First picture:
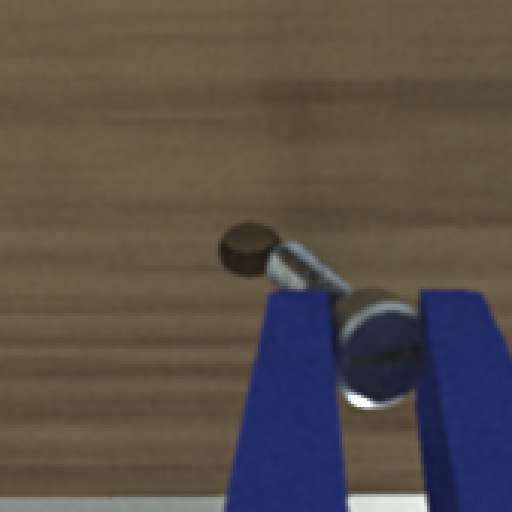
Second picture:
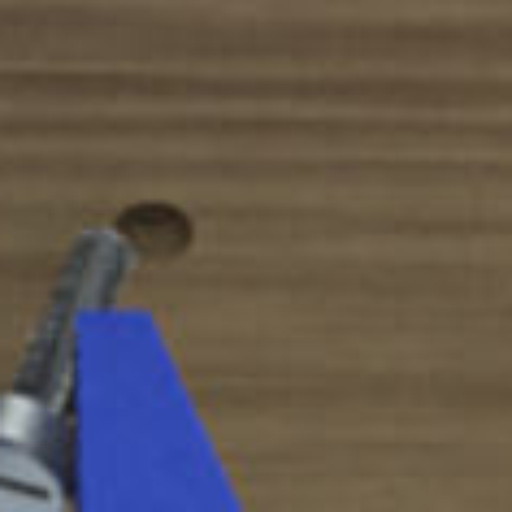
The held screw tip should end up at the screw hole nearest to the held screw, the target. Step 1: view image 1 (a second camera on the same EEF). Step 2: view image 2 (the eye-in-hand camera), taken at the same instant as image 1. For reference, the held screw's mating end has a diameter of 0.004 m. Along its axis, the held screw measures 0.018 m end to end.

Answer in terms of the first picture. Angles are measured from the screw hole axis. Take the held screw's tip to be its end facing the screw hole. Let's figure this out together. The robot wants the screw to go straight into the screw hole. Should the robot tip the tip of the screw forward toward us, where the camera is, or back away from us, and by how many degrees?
Forward toward us, 9.6 degrees.

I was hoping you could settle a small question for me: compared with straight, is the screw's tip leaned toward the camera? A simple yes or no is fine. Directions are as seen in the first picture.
No

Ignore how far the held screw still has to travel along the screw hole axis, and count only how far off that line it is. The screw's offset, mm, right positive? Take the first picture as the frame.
2.9 mm

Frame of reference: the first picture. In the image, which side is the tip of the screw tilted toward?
Left

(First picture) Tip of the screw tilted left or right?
Left
